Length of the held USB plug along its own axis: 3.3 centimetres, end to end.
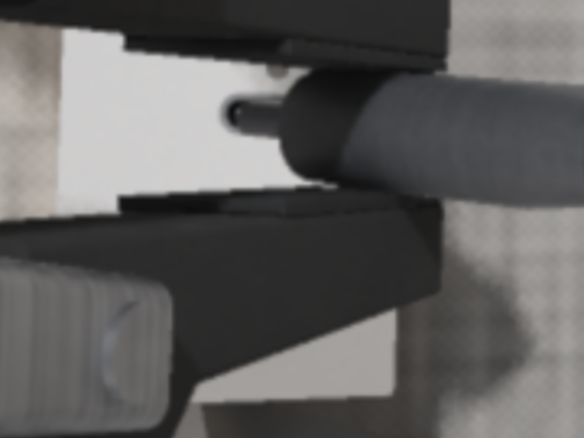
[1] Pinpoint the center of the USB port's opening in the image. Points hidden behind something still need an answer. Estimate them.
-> (275, 114)
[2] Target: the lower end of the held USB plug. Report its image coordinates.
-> (283, 118)
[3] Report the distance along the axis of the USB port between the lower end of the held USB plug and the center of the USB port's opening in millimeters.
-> Unclear when looking along the axis: about 29 to 46 mm. A side view would help.
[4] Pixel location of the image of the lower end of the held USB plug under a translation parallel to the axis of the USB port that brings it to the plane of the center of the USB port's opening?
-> (252, 111)
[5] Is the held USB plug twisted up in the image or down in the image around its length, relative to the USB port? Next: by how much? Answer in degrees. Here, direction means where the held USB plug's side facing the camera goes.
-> 0.0 degrees
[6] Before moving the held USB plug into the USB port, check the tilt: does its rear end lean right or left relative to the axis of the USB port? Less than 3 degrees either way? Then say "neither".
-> Right
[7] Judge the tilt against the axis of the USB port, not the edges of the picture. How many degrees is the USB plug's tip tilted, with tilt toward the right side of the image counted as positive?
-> -34.7°
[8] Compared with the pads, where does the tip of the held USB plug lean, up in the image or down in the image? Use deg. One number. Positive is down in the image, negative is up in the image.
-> -2.8
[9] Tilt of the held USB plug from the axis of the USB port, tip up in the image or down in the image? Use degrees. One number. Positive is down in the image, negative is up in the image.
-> -3.2
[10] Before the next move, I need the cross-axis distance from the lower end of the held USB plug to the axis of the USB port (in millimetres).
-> 2.0 mm
